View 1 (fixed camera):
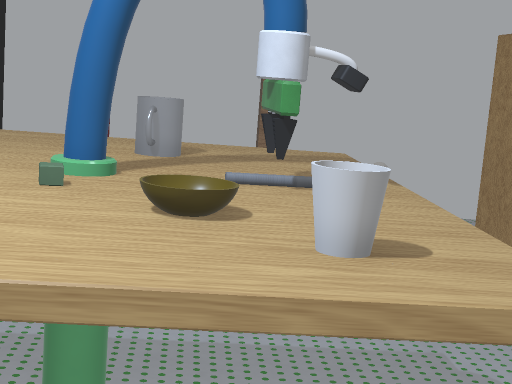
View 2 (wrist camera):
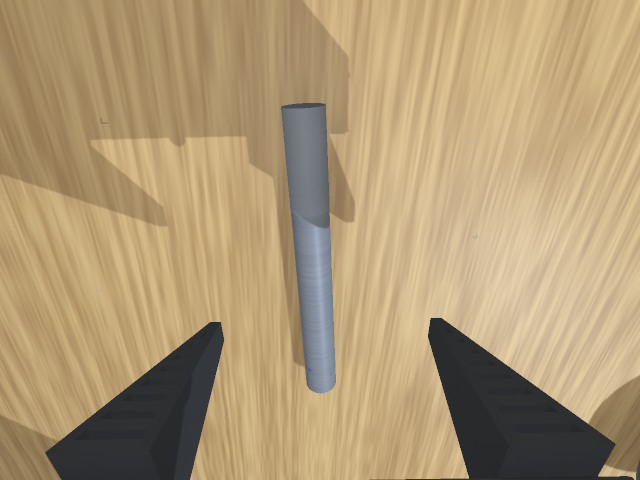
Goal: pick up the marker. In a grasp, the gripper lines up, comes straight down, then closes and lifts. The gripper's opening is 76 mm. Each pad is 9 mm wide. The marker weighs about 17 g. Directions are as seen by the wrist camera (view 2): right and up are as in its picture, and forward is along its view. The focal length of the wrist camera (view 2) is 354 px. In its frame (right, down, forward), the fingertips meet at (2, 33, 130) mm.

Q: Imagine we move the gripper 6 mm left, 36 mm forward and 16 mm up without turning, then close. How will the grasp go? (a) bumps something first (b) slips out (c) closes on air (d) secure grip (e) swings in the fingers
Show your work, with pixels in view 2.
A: Open fingertips: (231, 276) and (393, 273)
Their height above the table: 3 mm
Way in: clear.
The fingers overlap it by 13 mm from their tips.
Width at the pads: 15 mm
Once gripped, the pads press on it head-on.
Weight: about 17 g
Center of mass: (314, 270), 6 mm horizontally from the middle of where it's gripped
The pads can hold that.
Answer: d

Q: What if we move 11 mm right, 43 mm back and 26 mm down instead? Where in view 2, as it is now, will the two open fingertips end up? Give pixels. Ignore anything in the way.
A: (219, 478) and (527, 473)

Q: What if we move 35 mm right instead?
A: (318, 331) and (525, 327)

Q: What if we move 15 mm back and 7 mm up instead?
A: (210, 320) and (442, 315)
